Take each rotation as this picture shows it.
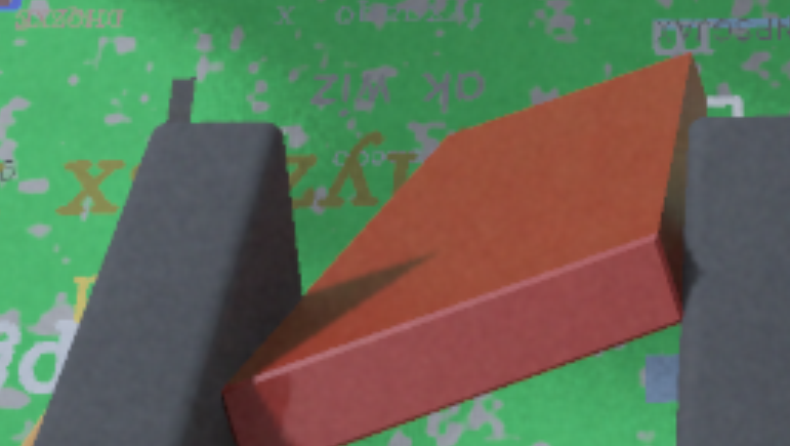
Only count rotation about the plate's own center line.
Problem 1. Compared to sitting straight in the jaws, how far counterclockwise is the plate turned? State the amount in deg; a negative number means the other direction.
+19
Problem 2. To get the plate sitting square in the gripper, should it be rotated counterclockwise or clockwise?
Clockwise
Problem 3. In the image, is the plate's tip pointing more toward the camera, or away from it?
Away
